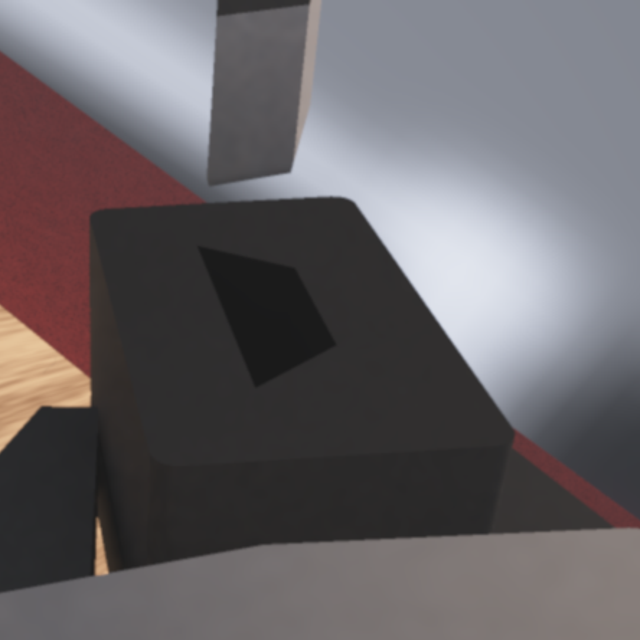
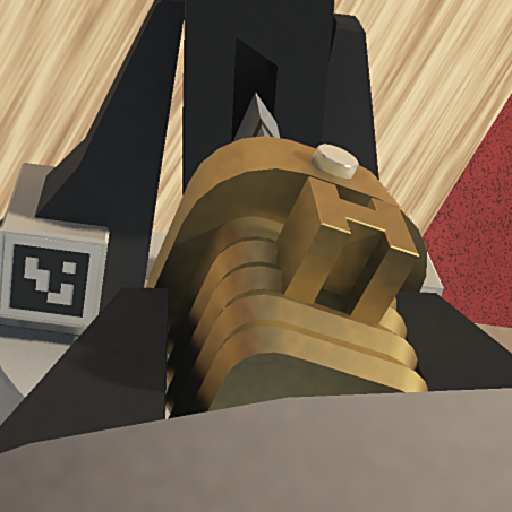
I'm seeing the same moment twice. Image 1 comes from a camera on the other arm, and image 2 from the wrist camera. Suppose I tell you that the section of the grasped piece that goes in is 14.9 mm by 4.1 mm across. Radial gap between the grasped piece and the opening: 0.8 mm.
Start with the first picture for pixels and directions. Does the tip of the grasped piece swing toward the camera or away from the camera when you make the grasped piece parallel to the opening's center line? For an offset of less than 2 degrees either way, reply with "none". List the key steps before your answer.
If it were straight, the grasped piece would be seen about 69° from end-on
It's seen about 69° from end-on
Its tail end leans 69 - 69 = 0°
Final answer: none
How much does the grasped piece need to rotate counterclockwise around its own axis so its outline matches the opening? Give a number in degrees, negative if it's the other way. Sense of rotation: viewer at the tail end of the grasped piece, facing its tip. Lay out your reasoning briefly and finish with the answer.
Across its tip, its midline runs from (229, 137) to (299, 143)
Matched to the opening, that would run from (229, 141) to (298, 138)
So it's rolled about 20° clockwise
Final answer: +20
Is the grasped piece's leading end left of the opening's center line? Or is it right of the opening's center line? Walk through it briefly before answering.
Tip at (264, 140), opening at (269, 307)
Gap along the axis ≈ 11.7 mm
Pushed straight in, it lands at (249, 322)
Its miss has a component of 18.0 px left
Scale that way ≈ 16.49 px/mm
Offset = 18.0 / 16.49 = 1.1 mm
Final answer: Left
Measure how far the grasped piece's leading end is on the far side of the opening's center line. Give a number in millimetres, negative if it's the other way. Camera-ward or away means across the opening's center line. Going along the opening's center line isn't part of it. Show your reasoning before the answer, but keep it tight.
The first picture: tip at (264, 140), opening at (269, 307)
The second picture: tip at (246, 146), opening at (254, 100)
Let g be the gap along the axis, d the offset away from the first picture's camera, and s the offset to the right in the first picture
s ≈ -1.1 mm
In the first picture it looks 9.3 mm out along the axis: 0.88 g + 0.48 d = 9.3
In the second picture it looks 5.6 mm out along the axis: 0.37 g - 0.83 d + 0.42 s = 5.6
Solving: g = 11.7 mm, d = -2.1 mm
Final answer: -2.1
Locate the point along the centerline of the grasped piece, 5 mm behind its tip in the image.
(271, 51)
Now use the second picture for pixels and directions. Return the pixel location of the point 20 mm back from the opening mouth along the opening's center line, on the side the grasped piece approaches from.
(264, 162)
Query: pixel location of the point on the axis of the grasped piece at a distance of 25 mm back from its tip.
(262, 242)
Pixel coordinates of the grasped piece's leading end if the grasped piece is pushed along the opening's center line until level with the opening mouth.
(242, 112)
